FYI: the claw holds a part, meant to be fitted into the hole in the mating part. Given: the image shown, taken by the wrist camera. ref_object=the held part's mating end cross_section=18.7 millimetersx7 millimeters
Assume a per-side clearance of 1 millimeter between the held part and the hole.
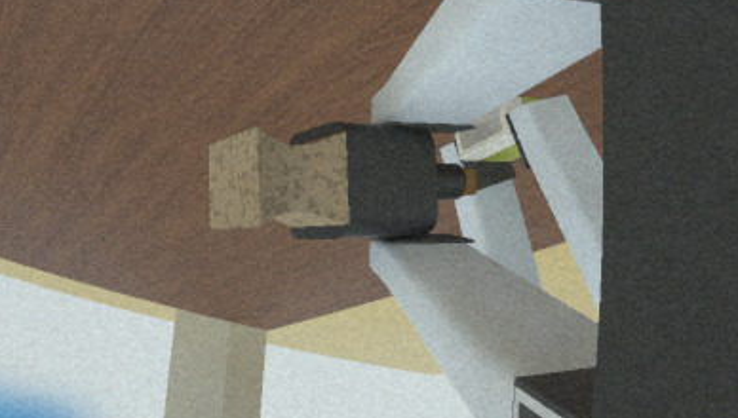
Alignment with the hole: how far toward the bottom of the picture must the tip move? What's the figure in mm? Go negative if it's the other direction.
-17
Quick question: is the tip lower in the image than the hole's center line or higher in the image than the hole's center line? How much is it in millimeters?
lower, 17 mm
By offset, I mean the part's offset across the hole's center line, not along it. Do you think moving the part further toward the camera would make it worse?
Yes
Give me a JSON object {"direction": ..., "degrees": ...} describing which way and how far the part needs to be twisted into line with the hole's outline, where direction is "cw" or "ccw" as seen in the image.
{"direction": "ccw", "degrees": 11}
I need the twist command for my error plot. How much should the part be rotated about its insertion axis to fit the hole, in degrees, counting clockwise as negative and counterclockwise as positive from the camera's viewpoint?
11°
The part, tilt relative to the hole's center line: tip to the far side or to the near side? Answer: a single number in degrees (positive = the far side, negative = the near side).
+3
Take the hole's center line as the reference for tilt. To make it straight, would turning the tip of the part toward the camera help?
Yes
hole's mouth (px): x=479, y=128
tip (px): x=453, y=184
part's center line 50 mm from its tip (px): x=294, y=182
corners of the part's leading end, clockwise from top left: x=432, y=175, x=475, y=169, x=476, y=194, x=433, y=198
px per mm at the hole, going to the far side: 2.0
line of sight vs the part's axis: 48 deg
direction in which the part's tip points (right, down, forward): [0.79, 0.00, 0.61]
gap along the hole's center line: 24 mm
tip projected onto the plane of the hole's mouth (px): x=513, y=185
